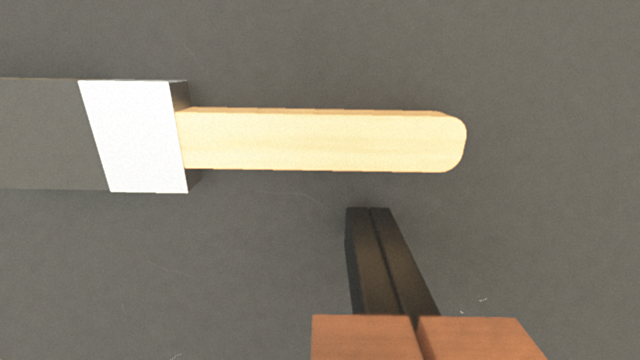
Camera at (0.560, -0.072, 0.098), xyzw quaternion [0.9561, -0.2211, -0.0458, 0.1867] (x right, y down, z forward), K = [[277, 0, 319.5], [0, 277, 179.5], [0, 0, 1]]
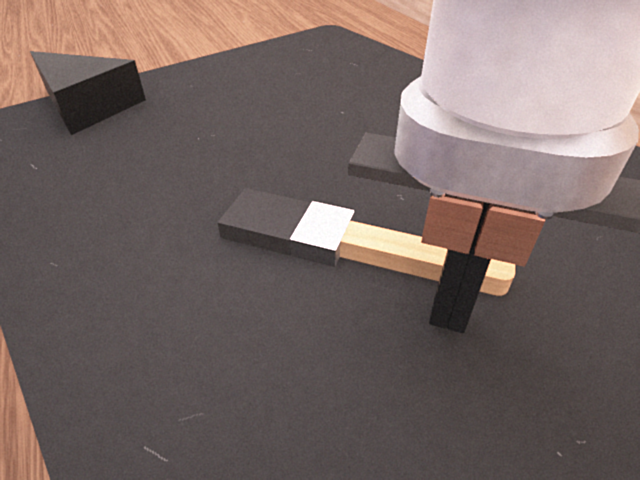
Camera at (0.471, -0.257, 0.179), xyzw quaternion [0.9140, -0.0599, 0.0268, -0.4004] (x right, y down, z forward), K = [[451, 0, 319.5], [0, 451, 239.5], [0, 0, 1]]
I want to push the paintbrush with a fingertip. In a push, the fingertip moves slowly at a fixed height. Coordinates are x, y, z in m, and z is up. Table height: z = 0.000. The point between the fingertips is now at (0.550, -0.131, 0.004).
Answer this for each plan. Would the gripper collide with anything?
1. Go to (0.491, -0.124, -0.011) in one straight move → Yes
